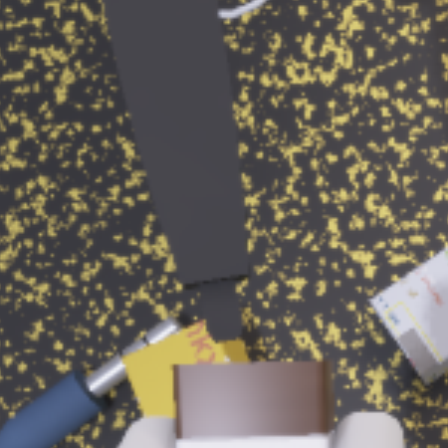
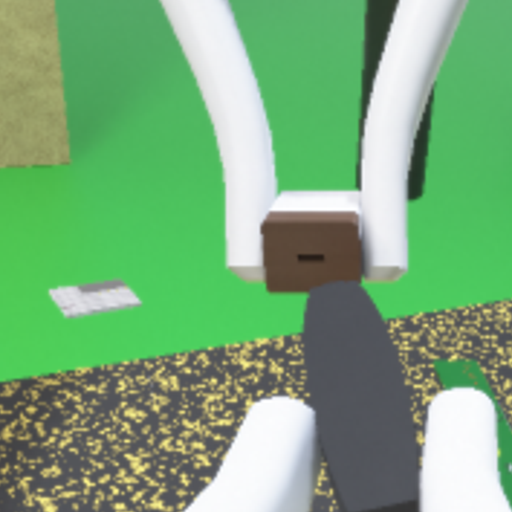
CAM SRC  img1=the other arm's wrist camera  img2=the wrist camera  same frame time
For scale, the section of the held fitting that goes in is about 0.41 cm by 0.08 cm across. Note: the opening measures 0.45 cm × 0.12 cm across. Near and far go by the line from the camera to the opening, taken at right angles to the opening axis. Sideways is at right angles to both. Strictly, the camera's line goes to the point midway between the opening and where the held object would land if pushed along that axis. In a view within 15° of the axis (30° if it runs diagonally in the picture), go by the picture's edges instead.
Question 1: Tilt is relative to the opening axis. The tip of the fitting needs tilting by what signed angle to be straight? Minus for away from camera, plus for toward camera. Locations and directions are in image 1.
-3°
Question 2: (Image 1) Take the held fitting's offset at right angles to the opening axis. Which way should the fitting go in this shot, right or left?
It should go right.
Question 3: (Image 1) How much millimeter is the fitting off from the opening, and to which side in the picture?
3 mm to the left
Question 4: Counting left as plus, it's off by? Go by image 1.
3 mm
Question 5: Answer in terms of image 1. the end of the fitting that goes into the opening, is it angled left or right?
right
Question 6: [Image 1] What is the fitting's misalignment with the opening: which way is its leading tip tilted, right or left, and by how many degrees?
Right, 9 degrees
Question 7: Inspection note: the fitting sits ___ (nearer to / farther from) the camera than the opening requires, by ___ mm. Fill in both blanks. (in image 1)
Farther from, 4 mm
